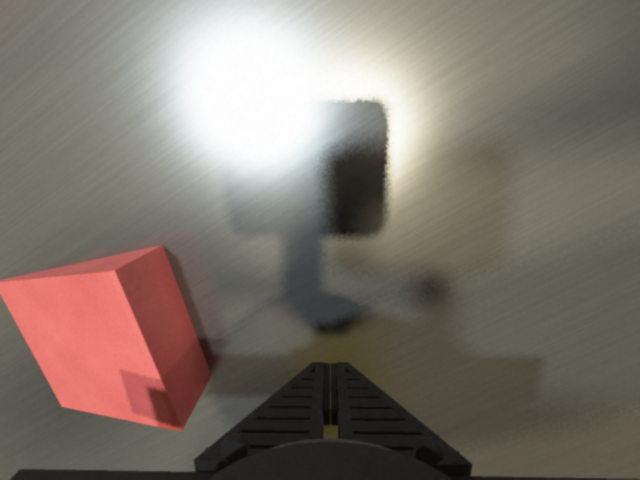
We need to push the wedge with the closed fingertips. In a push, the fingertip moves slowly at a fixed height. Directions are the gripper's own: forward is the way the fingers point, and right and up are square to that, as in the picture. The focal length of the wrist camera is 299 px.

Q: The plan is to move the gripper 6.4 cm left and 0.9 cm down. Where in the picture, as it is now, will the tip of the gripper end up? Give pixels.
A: (152, 389)

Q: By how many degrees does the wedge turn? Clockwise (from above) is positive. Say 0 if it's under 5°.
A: 29

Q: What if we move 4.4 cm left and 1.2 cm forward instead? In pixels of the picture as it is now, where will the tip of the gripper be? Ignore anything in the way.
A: (217, 347)
